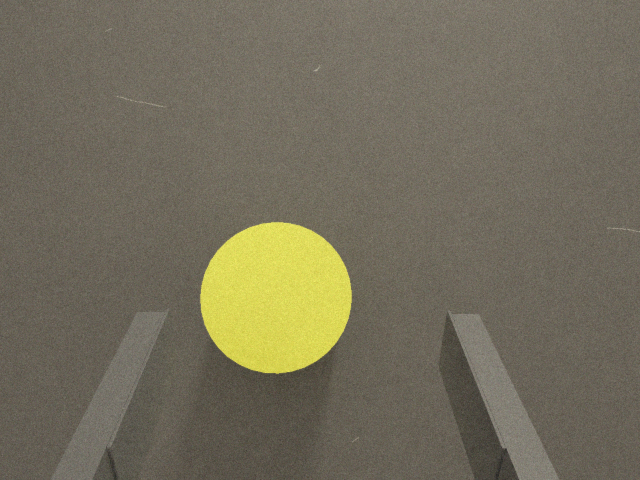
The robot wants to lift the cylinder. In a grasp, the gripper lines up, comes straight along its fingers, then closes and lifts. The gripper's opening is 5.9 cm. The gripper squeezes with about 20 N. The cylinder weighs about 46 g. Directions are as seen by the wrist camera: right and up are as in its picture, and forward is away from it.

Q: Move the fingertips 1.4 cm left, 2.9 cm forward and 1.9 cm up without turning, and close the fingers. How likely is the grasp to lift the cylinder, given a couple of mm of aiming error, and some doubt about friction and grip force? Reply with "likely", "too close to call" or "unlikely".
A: too close to call

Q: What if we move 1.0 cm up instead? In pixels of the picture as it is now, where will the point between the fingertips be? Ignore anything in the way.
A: [308, 294]

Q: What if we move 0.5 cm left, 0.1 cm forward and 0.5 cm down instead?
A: [286, 358]
